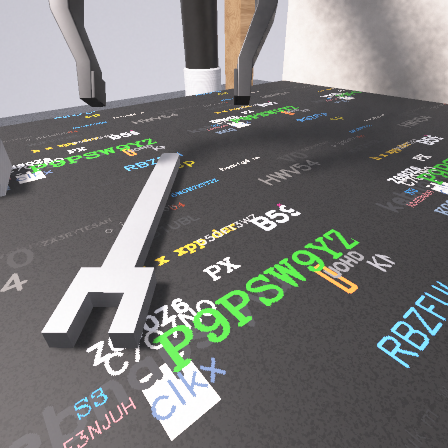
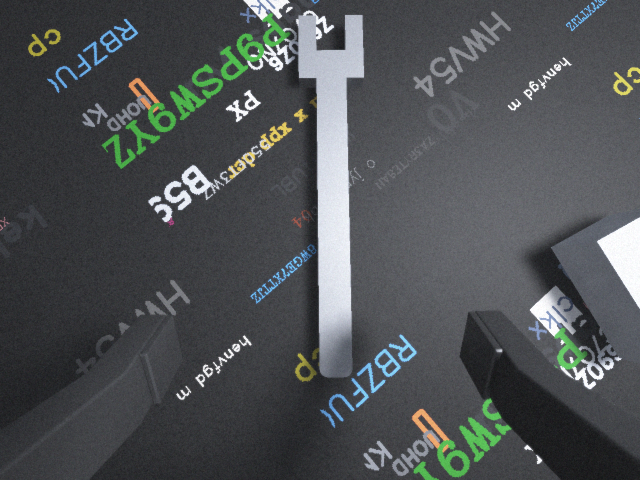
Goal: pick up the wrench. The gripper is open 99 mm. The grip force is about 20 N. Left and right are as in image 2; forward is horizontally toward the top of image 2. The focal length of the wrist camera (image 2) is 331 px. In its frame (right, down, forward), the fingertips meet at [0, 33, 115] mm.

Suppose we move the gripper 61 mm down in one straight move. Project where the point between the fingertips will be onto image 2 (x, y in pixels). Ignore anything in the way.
[320, 315]

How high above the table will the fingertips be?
-2 mm

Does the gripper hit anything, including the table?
Yes
